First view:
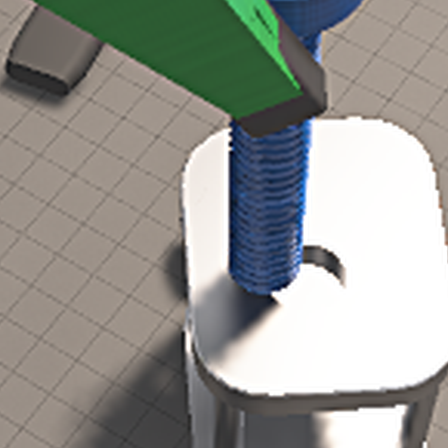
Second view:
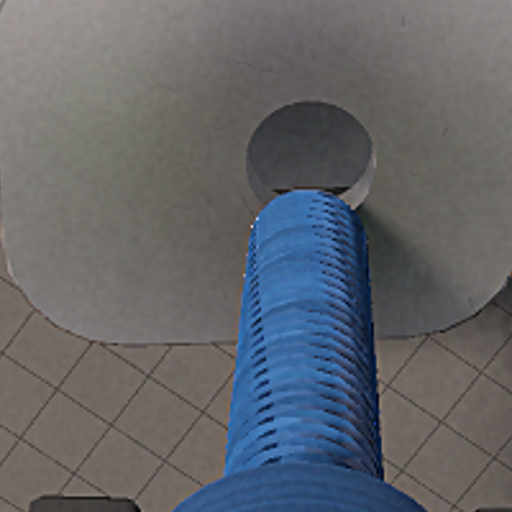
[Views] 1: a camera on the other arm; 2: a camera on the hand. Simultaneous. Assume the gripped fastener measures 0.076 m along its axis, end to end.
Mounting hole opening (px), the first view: [307, 277]
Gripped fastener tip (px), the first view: [263, 265]
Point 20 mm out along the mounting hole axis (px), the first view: [313, 208]
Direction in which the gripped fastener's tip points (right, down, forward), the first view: [0.00, 0.50, 0.87]
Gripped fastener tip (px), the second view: [307, 242]
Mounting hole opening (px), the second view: [310, 163]
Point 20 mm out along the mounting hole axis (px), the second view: [313, 234]
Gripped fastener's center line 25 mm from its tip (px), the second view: [306, 346]
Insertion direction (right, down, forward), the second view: [0.03, -0.24, 0.97]
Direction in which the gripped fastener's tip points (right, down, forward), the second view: [0.05, -0.23, 0.97]
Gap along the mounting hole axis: 3 mm
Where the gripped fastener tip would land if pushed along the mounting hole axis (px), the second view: [307, 230]
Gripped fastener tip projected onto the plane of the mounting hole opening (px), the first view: [263, 276]

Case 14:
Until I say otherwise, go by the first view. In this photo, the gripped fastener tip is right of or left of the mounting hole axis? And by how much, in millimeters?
7 mm left

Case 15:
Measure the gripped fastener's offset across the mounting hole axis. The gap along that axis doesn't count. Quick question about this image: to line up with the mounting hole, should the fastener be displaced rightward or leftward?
It should be displaced rightward.

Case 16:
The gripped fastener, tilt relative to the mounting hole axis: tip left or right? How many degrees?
0.1 degrees right

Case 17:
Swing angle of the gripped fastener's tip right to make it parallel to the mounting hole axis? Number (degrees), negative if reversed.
-0.1

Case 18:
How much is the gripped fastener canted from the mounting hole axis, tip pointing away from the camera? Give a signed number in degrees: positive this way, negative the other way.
-0.9
